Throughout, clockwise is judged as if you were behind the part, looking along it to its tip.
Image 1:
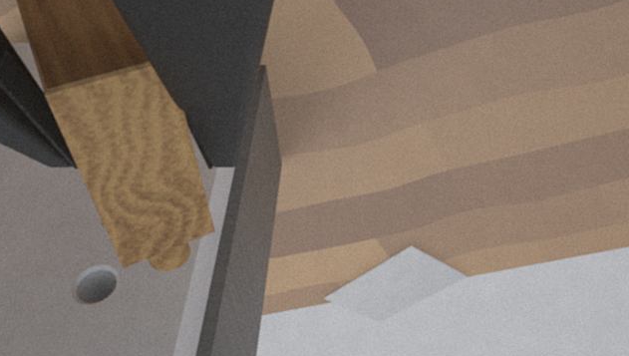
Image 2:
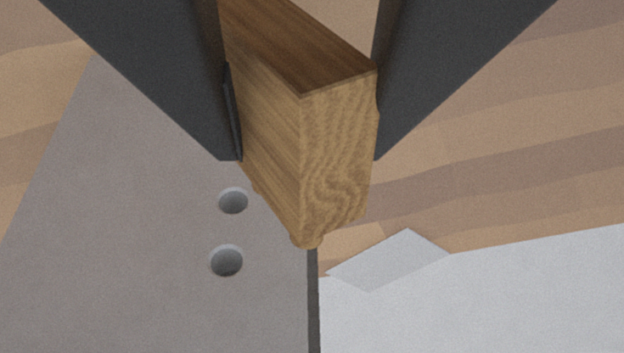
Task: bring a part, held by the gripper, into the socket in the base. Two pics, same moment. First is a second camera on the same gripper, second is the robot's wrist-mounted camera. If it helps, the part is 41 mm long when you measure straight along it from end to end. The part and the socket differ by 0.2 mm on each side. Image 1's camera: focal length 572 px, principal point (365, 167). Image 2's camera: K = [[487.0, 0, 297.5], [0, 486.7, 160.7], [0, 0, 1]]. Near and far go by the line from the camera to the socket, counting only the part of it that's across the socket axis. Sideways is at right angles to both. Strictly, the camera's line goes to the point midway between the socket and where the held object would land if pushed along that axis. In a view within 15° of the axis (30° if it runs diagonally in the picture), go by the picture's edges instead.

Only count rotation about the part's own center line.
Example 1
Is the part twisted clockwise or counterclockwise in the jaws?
Counterclockwise
